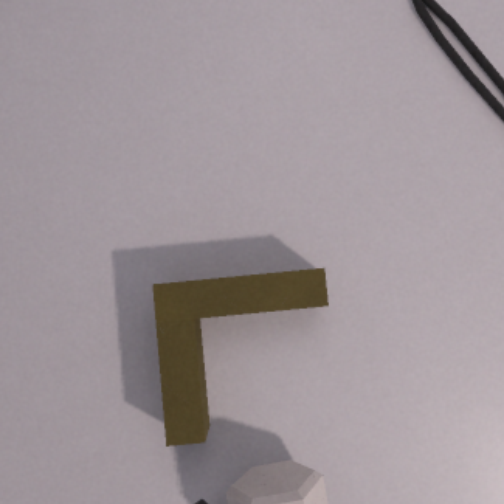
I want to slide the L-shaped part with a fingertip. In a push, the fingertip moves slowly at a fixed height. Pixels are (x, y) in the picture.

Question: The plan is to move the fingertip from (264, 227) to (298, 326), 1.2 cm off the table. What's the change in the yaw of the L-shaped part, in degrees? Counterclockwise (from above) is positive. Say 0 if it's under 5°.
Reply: -39
